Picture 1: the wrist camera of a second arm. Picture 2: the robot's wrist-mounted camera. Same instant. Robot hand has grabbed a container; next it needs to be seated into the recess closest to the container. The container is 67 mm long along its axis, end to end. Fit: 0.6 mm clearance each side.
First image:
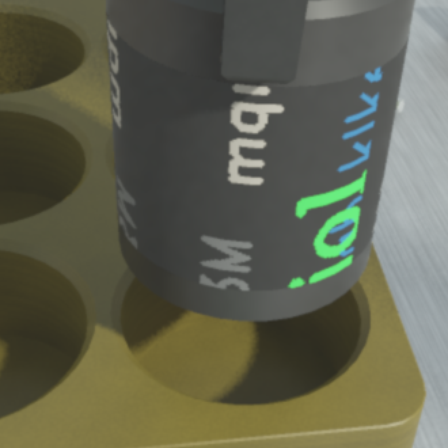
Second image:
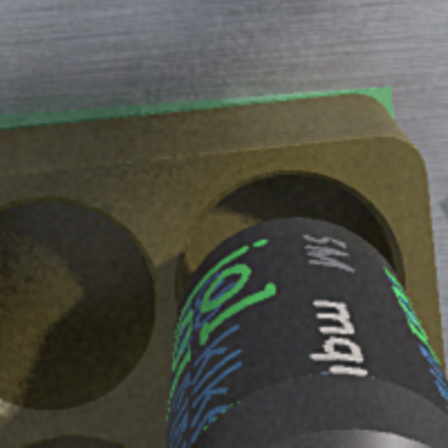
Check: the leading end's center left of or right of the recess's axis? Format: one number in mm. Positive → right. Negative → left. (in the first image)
0
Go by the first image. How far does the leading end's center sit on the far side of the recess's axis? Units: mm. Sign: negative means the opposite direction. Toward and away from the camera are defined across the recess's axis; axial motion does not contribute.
1
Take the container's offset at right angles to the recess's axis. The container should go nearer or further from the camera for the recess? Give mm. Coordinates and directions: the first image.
Nearer, 1 mm.
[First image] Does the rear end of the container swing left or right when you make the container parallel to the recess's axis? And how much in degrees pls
0 degrees
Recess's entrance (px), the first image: (242, 306)
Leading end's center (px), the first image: (246, 240)
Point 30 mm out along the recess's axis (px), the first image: (249, 200)
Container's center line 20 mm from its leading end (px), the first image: (250, 164)
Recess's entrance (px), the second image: (290, 284)
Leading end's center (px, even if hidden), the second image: (292, 328)
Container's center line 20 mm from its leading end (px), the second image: (303, 390)
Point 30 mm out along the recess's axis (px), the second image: (305, 362)
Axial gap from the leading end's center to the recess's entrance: 18 mm
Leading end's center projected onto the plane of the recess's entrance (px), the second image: (284, 284)
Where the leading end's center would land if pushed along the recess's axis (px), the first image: (242, 301)
